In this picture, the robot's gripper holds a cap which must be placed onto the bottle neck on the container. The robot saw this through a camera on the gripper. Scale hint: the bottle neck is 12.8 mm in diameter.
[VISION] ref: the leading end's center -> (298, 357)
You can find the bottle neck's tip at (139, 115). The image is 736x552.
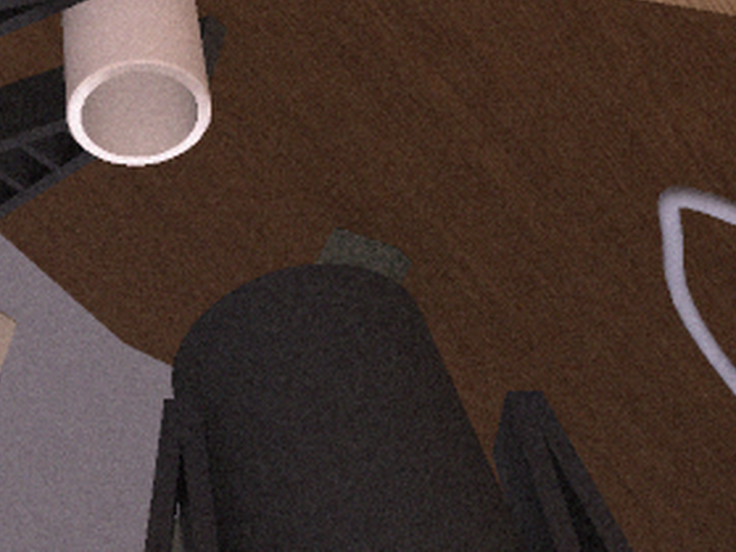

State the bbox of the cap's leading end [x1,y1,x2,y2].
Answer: [170, 260, 424, 448]
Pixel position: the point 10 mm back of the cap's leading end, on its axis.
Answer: (338, 469)
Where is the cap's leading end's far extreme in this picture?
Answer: (309, 444)
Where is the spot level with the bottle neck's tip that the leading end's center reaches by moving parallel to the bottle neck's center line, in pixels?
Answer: (253, 108)
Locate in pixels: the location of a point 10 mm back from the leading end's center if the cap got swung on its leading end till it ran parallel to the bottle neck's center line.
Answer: (320, 478)
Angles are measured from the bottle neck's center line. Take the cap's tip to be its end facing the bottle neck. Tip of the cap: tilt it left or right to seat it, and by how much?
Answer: Right by 7°
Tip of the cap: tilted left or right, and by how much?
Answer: Left by 7°
